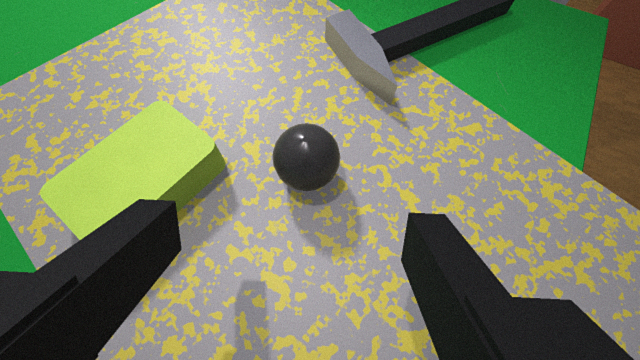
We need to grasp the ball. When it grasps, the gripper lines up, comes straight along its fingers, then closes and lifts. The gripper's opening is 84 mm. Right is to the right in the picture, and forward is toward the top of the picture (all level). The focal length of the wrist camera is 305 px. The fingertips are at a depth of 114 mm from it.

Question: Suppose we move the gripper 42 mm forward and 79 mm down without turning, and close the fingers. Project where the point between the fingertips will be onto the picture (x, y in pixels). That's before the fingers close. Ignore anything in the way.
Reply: (301, 200)

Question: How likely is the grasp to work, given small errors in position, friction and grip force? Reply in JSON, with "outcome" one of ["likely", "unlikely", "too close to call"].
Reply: {"outcome": "unlikely"}
